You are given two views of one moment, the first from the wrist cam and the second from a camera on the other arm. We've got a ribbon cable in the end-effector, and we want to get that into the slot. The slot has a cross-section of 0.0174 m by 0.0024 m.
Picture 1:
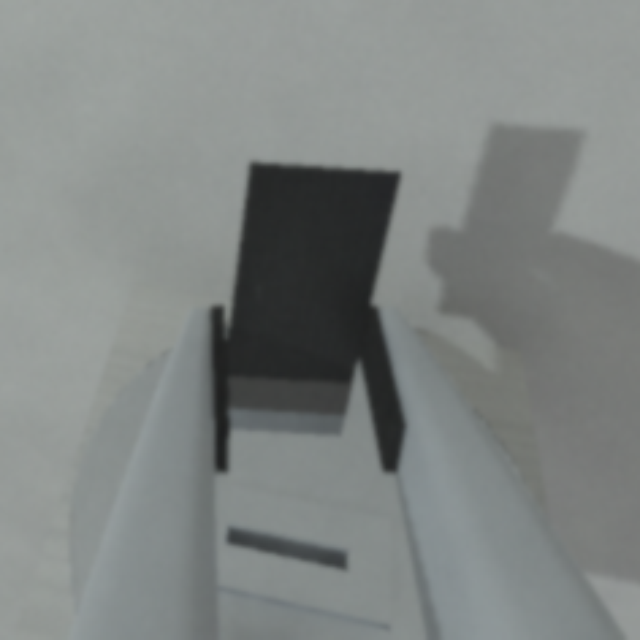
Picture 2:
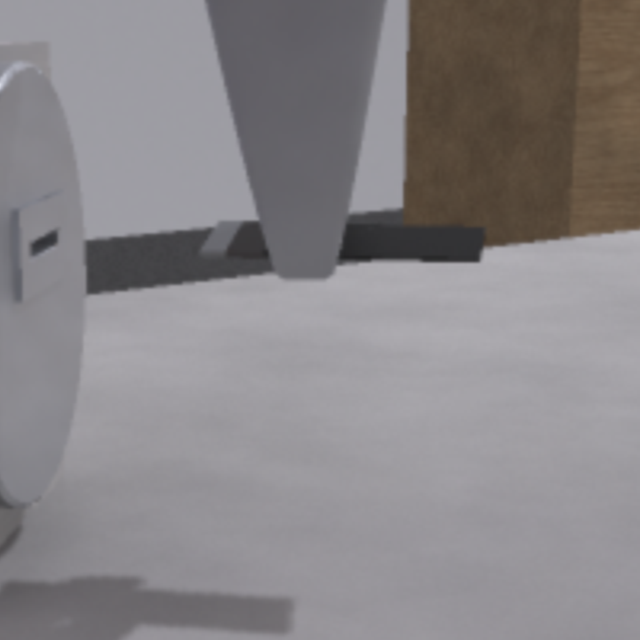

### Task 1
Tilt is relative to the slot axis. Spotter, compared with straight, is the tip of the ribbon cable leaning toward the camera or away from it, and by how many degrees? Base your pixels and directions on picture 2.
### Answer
Away from the camera, 2°

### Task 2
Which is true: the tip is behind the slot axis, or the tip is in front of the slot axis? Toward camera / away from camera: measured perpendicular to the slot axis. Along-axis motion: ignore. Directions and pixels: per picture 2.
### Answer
behind

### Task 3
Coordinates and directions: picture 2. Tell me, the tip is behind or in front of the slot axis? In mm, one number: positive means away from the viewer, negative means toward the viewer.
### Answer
3

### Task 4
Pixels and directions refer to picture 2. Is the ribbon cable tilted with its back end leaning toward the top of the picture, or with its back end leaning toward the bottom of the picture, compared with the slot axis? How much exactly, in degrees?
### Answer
down, 1°

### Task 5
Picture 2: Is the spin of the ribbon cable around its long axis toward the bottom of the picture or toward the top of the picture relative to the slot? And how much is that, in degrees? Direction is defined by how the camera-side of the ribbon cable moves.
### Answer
down, 10°
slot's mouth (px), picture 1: [287, 546]
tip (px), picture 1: [278, 428]
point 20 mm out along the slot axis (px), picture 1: [299, 459]
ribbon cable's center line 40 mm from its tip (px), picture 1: [321, 187]
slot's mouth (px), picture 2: [45, 243]
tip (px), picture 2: [209, 238]
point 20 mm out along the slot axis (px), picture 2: [167, 244]
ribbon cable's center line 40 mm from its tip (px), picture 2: [465, 244]
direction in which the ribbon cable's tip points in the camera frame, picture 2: [-0.97, -0.06, 0.25]
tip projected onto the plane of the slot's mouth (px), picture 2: [50, 237]
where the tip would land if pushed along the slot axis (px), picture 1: [264, 546]

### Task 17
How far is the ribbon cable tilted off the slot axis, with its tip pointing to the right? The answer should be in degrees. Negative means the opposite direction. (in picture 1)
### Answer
-2
